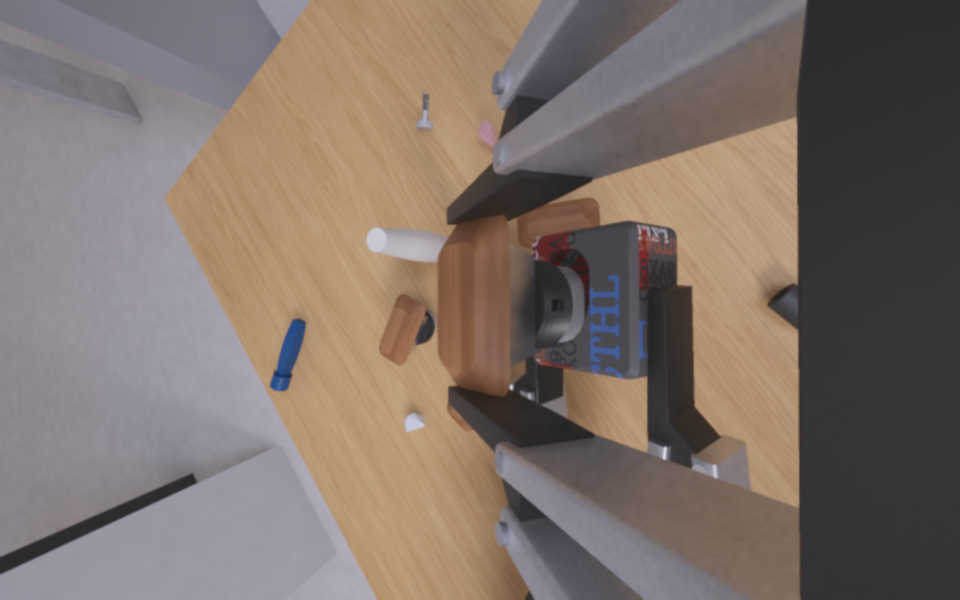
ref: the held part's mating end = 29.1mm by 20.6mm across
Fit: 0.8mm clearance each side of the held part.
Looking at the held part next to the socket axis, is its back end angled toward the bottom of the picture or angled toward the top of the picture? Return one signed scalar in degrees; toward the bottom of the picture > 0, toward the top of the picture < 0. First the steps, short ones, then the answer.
Leading end at (563, 304)
50 mm back along its center line: (461, 305)
If it were straight, that would be at (454, 306)
The difference has a component of 0.7 px toward the top of the picture
At about 3.18 px/mm, that's 0.7 / 3.18 = 0.2 mm
Its back end leans asin(0.2 / 50) = 0° that way
So: 0
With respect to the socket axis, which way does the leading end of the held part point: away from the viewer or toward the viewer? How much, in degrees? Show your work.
If it were straight, the held part would be seen about 43° from end-on
It's seen about 38° from end-on
Its back end leans 43 - 38 = 5° toward the viewer, so its leading end points away from the viewer
So: 5° away
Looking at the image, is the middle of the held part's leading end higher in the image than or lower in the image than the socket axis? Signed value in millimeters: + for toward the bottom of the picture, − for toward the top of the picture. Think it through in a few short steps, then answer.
Leading end at (563, 304), socket at (565, 287)
Gap along the axis ≈ 0.9 mm
Pushed straight in, it lands at (564, 304)
Its miss has a component of 16.8 px toward the bottom of the picture
Scale that way ≈ 2.56 px/mm
Offset = 16.8 / 2.56 = 6.6 mm
So: 6.6
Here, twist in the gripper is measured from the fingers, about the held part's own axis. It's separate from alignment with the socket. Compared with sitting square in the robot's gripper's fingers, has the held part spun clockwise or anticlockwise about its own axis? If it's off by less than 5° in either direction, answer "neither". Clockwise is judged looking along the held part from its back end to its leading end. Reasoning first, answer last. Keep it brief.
Across its leading end, its midline runs from (563, 269) to (563, 339)
Square in the fingers, that would run from (563, 269) to (563, 339)
So it's rolled about 0°
So: neither
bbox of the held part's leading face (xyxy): [543, 268, 584, 339]
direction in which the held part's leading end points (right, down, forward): [0.76, 0.00, 0.64]
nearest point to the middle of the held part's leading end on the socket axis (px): (563, 287)
